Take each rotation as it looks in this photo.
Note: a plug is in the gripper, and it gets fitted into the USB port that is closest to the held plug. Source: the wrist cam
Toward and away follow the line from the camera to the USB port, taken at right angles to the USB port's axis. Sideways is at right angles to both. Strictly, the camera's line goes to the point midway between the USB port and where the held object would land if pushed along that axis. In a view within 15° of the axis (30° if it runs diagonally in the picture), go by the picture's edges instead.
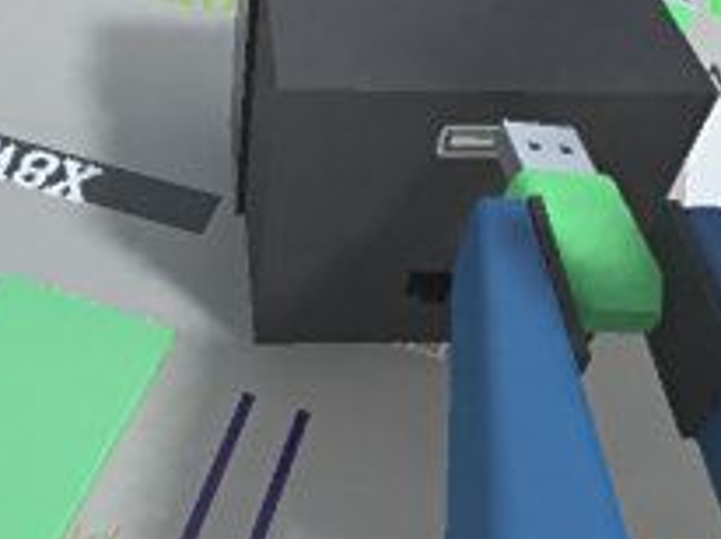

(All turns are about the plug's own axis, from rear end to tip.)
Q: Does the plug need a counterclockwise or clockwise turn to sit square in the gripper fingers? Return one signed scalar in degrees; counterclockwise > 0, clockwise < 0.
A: +9
